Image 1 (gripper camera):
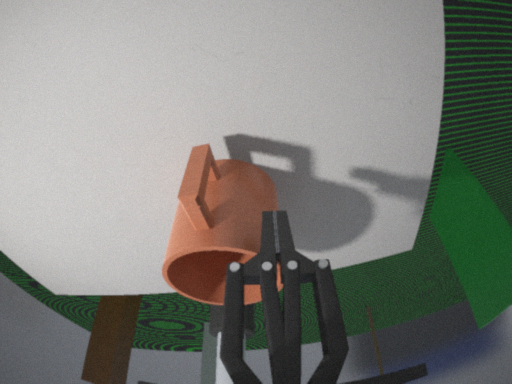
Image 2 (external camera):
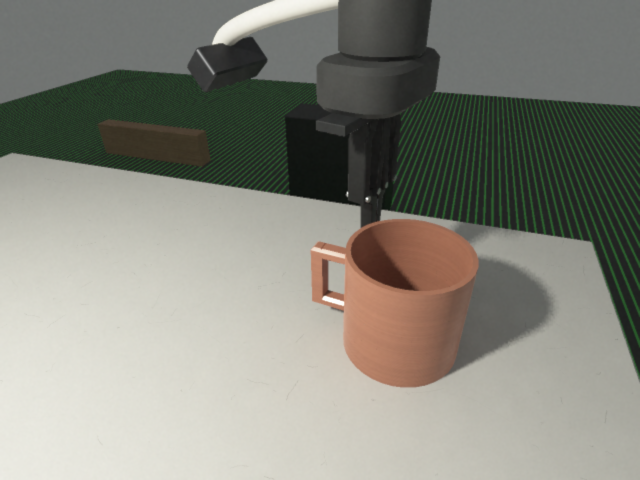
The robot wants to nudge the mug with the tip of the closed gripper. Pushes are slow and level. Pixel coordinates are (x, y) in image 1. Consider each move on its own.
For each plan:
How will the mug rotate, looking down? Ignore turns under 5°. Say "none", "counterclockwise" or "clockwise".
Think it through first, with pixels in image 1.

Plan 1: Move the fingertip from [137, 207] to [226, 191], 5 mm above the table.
Center of mass: [224, 223]
Looking along the push, its line passes 7 mm left of the center of mass.
Pushing on the left turns it clockwise.
Answer: clockwise

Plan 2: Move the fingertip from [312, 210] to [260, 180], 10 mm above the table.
Center of mass: [224, 223]
Looking along the push, its line passes 35 mm right of the center of mass.
Pushing on the right turns it counterclockwise.
Answer: counterclockwise

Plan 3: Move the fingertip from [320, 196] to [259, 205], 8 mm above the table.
Center of mass: [224, 223]
Looking along the push, its line passes 13 mm left of the center of mass.
Pushing on the left turns it clockwise.
Answer: clockwise

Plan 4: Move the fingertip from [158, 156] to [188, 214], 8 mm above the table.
Center of mass: [224, 223]
Looking along the push, its line passes 40 mm right of the center of mass.
Pushing on the right turns it counterclockwise.
Answer: counterclockwise

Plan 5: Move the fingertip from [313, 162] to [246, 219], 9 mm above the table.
Center of mass: [224, 223]
Looking along the push, its line passes 28 mm left of the center of mass.
Pushing on the left turns it clockwise.
Answer: clockwise

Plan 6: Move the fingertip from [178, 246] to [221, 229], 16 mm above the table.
Center of mass: [224, 223]
Looking along the push, its line passes 22 mm right of the center of mass.
Pushing on the right turns it counterclockwise.
Answer: counterclockwise

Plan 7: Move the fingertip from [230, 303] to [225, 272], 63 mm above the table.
Center of mass: [224, 223]
The line of the push goes through the center of mass.
That leaves almost no lever to turn it.
Answer: none

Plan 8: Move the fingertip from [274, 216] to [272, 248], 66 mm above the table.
Center of mass: [224, 223]
Looking along the push, its line passes 35 mm left of the center of mass.
Pushing on the left turns it clockwise.
Answer: clockwise
